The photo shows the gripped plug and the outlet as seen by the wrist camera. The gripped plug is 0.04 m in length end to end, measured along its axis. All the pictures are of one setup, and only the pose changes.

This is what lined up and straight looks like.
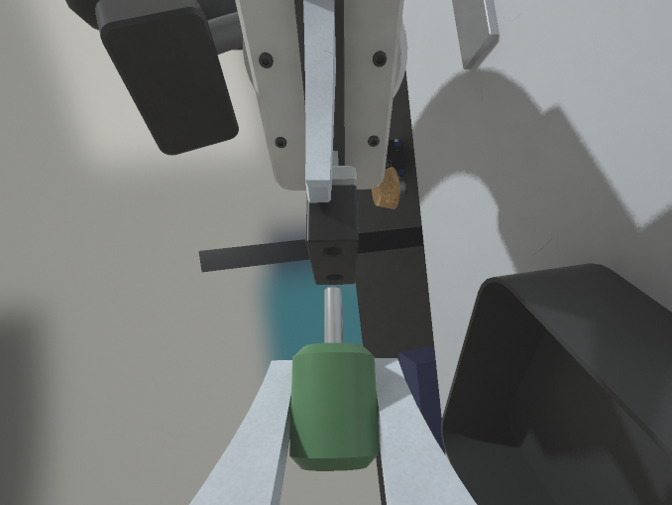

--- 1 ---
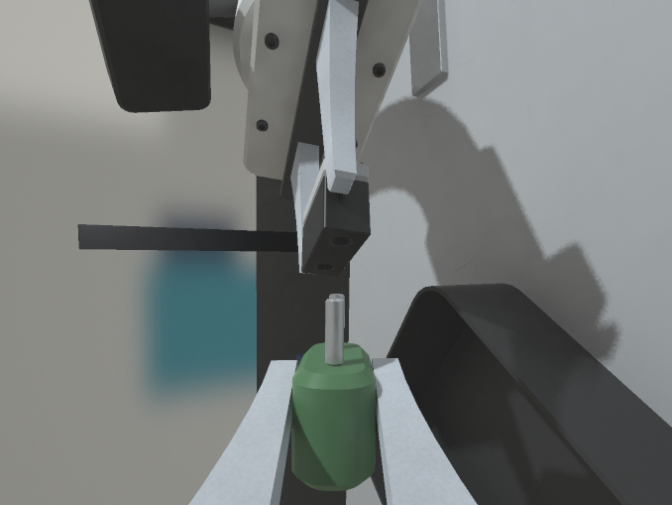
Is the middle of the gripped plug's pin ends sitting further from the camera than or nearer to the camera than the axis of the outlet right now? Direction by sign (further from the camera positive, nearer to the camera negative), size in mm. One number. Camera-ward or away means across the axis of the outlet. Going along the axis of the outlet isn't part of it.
-9.4

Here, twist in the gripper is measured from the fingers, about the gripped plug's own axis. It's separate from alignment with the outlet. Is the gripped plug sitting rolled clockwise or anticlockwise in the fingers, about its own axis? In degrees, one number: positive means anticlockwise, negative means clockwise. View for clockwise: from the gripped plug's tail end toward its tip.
0.4

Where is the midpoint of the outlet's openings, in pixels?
[332, 256]

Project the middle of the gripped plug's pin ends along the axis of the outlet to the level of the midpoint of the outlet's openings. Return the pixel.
[335, 242]

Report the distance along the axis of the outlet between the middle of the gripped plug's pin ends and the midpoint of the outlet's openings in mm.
15.7 mm

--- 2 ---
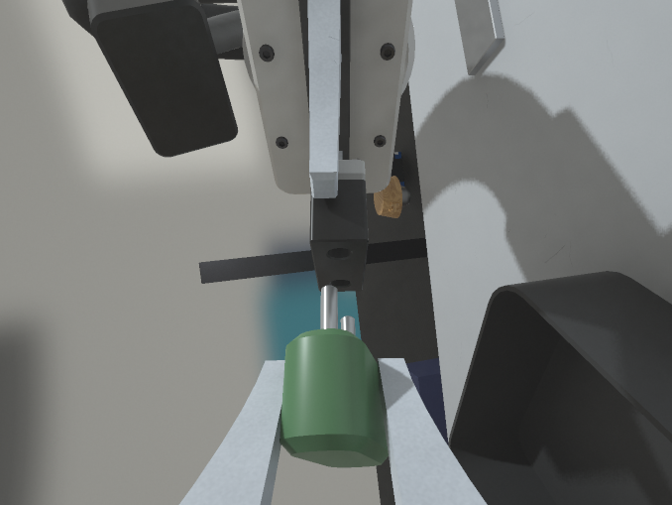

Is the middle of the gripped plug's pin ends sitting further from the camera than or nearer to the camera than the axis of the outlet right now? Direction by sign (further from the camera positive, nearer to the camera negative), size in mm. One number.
12.7

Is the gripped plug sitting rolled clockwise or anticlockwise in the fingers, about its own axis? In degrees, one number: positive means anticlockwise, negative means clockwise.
15.1

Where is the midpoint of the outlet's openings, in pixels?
[340, 270]

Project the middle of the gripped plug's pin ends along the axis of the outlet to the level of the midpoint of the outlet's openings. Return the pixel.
[338, 287]

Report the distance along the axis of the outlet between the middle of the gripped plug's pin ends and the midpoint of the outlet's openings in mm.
5.1 mm

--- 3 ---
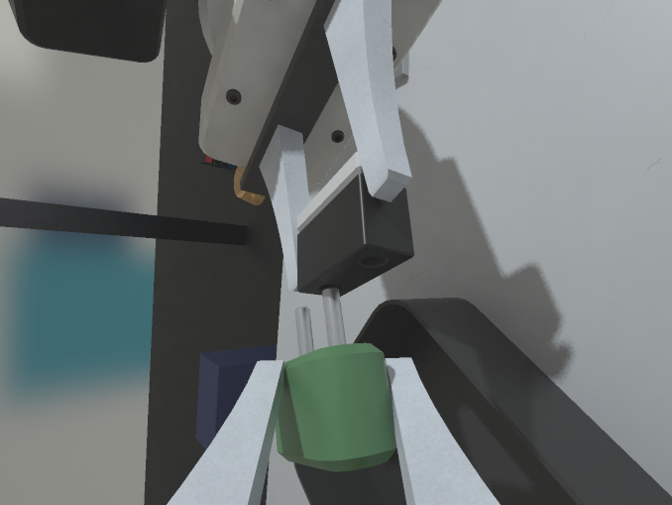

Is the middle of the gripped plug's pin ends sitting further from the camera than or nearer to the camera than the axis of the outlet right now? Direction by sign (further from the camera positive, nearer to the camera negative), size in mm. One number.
16.2

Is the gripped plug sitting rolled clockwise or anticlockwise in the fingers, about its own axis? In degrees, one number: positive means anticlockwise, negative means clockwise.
-28.3

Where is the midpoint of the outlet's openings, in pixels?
[349, 276]

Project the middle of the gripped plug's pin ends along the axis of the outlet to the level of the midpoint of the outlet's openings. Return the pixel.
[315, 298]

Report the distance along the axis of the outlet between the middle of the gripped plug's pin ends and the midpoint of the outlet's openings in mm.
0.4 mm

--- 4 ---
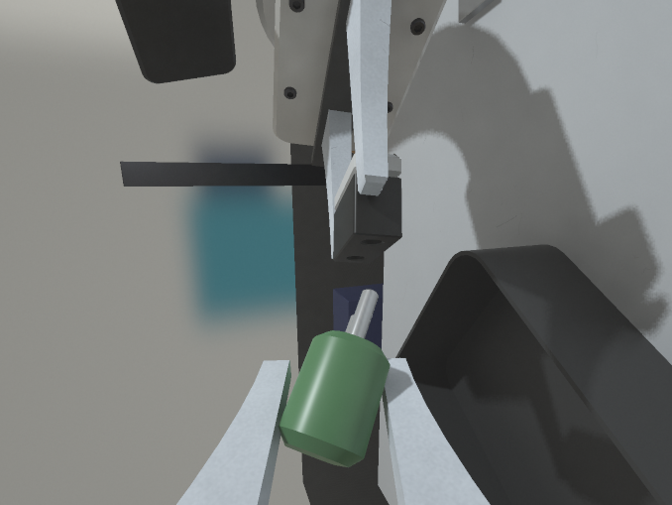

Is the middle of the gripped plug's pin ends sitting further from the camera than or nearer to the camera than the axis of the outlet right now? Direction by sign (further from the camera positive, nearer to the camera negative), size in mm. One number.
-1.9

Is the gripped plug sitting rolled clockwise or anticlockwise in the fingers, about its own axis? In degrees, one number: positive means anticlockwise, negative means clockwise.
-8.9

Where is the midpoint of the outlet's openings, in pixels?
[363, 251]

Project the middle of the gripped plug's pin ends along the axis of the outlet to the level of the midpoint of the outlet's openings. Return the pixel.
[364, 249]

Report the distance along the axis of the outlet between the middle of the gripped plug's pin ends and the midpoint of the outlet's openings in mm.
16.4 mm
